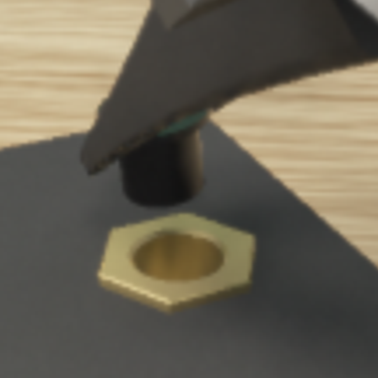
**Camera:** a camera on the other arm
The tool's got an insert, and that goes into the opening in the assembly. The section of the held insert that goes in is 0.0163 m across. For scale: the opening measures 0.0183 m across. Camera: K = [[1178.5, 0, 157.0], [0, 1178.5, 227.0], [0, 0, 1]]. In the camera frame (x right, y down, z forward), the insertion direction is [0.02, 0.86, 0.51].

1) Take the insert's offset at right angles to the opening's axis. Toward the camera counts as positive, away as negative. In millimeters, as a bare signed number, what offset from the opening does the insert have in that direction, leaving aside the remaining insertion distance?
-6.1
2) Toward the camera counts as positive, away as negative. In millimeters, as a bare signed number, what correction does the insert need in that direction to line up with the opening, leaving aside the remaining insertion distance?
6.1
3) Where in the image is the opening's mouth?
[178, 254]
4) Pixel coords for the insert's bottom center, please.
[163, 185]
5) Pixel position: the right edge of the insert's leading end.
[204, 181]
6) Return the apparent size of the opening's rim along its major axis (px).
91
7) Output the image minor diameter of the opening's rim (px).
49
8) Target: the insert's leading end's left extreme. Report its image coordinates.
[123, 189]
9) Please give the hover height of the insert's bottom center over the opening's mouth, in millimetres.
12.4
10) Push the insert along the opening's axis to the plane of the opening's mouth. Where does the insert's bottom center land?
[164, 238]
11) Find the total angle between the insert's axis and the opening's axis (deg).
6
